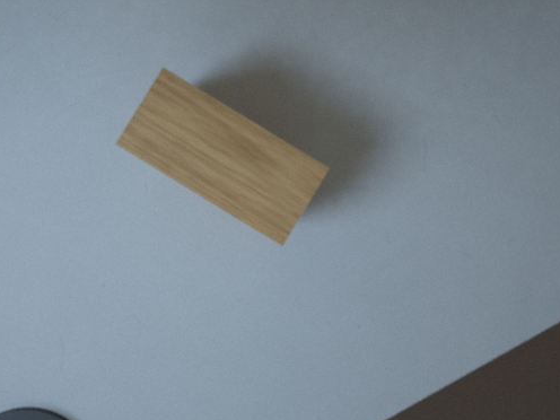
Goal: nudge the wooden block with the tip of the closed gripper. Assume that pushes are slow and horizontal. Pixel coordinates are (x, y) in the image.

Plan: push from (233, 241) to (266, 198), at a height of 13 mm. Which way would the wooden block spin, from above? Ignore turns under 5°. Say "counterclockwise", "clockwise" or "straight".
counterclockwise
